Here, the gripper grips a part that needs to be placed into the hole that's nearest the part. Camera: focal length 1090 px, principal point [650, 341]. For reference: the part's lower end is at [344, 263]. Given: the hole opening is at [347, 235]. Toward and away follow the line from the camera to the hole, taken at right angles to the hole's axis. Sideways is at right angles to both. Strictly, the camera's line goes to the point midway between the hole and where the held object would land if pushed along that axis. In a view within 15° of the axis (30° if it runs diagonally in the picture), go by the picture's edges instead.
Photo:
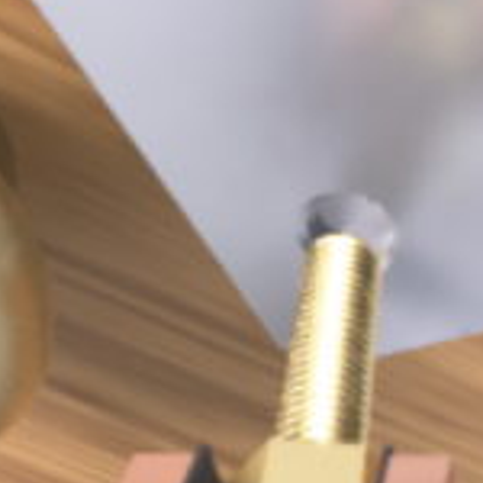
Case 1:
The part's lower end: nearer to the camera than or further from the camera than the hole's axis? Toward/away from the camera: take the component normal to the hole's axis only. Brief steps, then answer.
Leading end at [344, 263], hole at [347, 235]
Gap along the axis ≈ 3.1 mm
Pushed straight in, it lands at [350, 245]
Its miss has a component of 9.5 px further from the camera
Scale that way ≈ 7.36 px/mm
Offset = 9.5 / 7.36 = 1.3 mm
So: further
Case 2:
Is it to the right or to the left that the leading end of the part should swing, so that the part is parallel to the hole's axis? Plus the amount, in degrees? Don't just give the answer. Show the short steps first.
Leading end at [344, 263]
20 mm back along its center line: [326, 398]
If it were straight, that would be at [299, 400]
The difference has a component of 25.0 px to the right
At about 11.54 px/mm, that's 25.0 / 11.54 = 2.2 mm
Its back end leans asin(2.2 / 20) = 6° that way, so its leading end points to the left
So: right, 6°
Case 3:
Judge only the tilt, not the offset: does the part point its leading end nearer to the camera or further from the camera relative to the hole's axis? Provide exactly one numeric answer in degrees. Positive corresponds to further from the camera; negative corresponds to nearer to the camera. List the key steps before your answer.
Leading end at [344, 263]
20 mm back along its center line: [326, 398]
If it were straight, that would be at [299, 400]
The difference has a component of 8.0 px nearer to the camera
At about 7.6 px/mm, that's 8.0 / 7.6 = 1.1 mm
Its back end leans asin(1.1 / 20) = 3° that way, so its leading end points further from the camera
So: +3
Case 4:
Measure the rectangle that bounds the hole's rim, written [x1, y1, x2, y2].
[304, 199, 391, 268]
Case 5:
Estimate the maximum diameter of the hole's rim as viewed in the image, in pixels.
89 px
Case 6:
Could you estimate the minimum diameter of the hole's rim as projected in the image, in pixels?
66 px
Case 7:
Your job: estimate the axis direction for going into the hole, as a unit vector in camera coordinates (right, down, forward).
[-0.01, -0.67, 0.74]
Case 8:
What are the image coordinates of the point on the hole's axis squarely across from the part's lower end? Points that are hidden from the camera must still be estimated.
[341, 252]
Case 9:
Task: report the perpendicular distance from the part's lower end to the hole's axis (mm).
1.4 mm
